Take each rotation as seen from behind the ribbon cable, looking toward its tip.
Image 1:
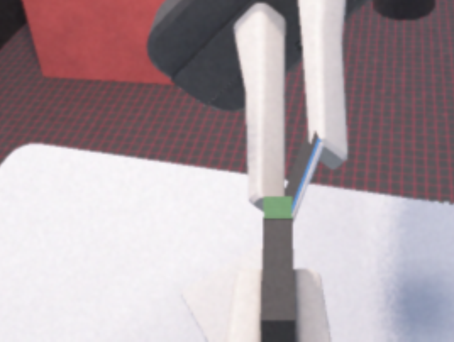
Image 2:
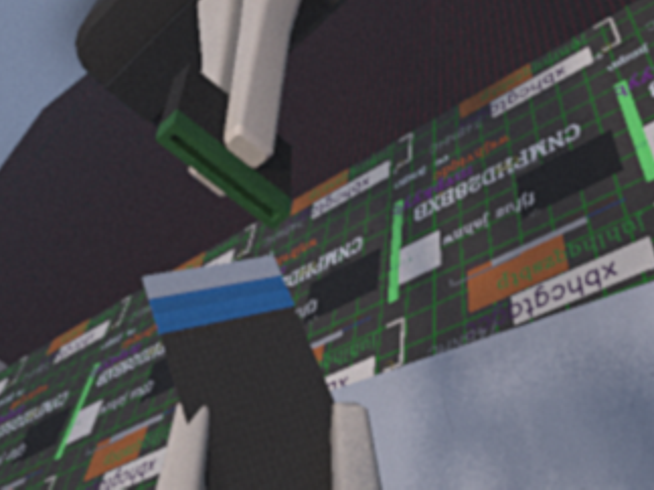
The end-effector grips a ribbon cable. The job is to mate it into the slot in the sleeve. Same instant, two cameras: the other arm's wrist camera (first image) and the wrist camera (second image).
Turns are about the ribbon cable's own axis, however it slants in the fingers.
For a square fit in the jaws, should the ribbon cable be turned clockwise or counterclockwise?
Counterclockwise

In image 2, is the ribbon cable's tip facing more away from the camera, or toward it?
Away
